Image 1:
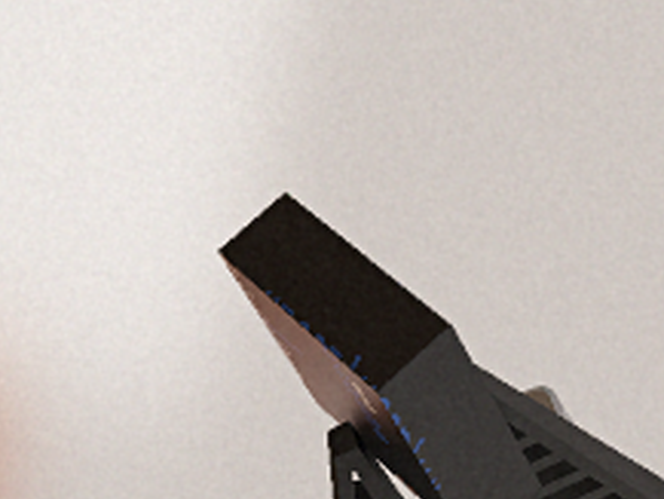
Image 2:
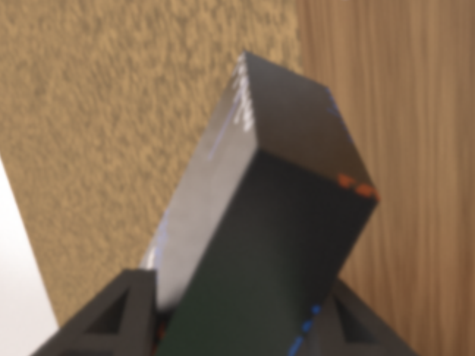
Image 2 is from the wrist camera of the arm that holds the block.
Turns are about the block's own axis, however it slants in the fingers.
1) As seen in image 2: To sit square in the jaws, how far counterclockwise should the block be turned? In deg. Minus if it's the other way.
23
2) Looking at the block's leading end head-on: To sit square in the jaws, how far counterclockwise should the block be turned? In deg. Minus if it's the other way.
-23
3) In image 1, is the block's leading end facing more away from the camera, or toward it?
Toward
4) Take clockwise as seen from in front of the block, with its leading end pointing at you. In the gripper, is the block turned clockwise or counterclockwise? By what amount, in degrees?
Counterclockwise, 23°
